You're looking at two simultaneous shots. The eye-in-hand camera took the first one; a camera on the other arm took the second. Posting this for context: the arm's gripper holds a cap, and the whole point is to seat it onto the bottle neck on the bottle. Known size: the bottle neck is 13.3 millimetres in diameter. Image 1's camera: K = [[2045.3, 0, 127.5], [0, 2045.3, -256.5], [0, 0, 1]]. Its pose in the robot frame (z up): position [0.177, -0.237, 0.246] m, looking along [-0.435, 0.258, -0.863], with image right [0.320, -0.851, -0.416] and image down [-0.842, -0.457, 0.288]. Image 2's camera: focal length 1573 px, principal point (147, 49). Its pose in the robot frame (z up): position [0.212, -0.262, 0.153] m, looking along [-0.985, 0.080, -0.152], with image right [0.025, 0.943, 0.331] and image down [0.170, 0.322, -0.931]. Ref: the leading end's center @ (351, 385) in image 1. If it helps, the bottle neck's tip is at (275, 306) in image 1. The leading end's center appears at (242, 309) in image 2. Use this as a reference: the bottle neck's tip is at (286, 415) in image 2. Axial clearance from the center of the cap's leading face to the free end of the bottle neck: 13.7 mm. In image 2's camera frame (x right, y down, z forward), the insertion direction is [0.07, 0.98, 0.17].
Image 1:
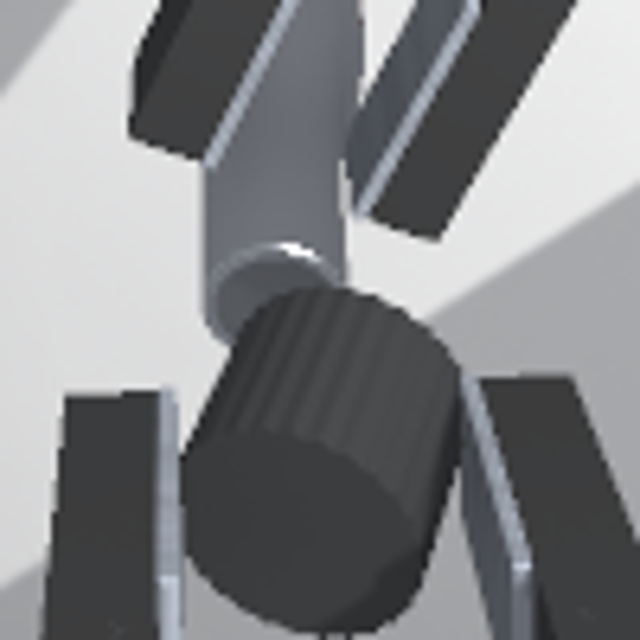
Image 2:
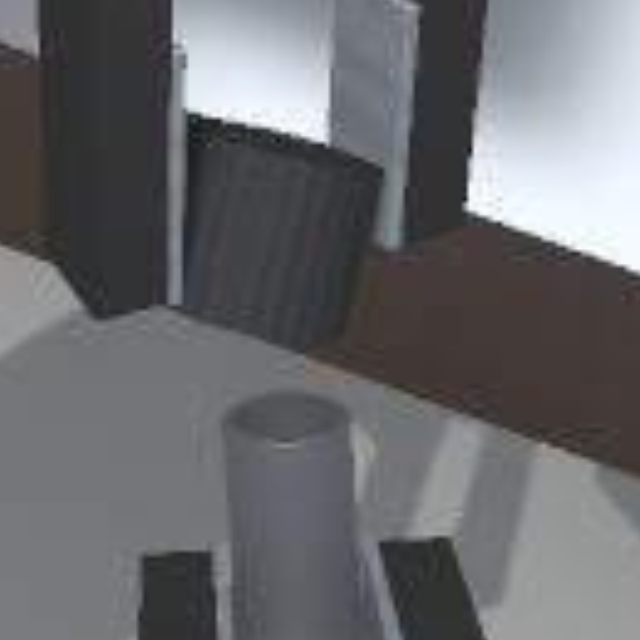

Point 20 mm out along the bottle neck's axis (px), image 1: (279, 479)
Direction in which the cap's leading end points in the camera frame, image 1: [0.35, -0.40, 0.84]
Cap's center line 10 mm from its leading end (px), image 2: (266, 211)
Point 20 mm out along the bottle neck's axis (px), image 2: (275, 228)
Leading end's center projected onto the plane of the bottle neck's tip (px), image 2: (250, 442)
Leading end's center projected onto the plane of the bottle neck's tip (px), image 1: (343, 272)
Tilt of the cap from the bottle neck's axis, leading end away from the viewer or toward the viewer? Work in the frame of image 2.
Toward
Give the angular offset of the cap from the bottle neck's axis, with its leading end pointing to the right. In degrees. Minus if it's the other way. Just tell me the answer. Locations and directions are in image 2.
-17
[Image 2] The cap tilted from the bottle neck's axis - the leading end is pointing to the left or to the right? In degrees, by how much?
17 degrees left
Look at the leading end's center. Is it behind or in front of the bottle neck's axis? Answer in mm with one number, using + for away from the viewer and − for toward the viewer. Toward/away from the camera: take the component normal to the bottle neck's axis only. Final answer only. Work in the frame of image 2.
-6.1
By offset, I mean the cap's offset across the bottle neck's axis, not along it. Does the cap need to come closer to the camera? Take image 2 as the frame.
No.
